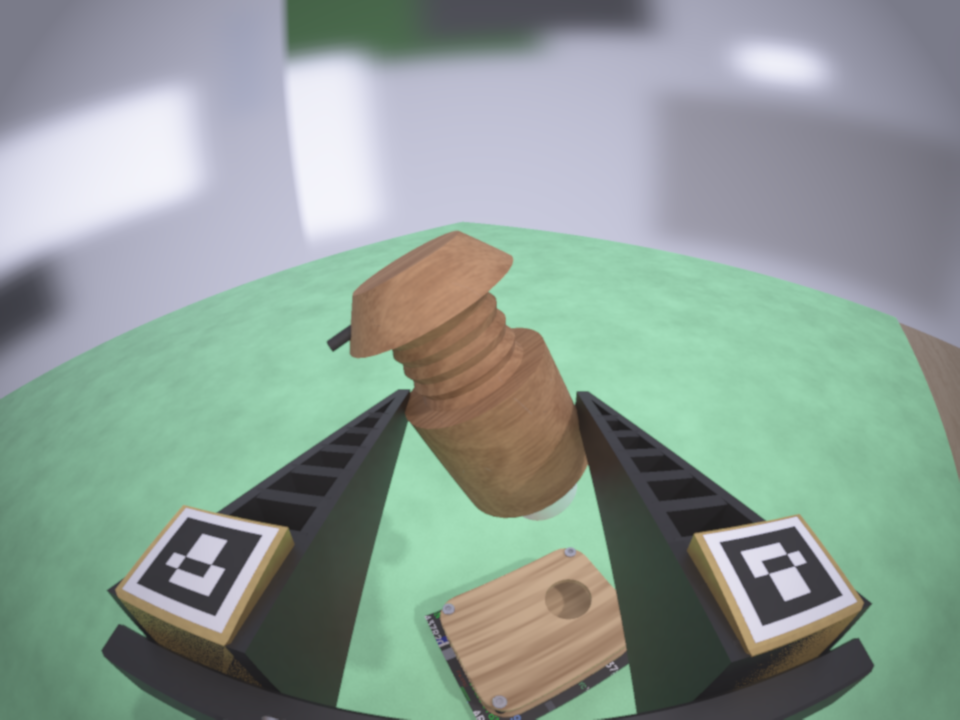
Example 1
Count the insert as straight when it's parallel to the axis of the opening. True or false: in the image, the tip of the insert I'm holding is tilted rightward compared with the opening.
True

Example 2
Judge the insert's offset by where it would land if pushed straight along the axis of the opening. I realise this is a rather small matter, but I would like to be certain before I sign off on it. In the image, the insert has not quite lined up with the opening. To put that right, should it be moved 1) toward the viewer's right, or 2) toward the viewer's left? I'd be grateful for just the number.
1

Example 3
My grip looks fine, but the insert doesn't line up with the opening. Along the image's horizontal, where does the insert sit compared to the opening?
To the left of it.

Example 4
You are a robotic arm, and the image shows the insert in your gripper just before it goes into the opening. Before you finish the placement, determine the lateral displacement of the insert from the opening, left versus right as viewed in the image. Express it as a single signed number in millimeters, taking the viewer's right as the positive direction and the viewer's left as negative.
-13.6 mm
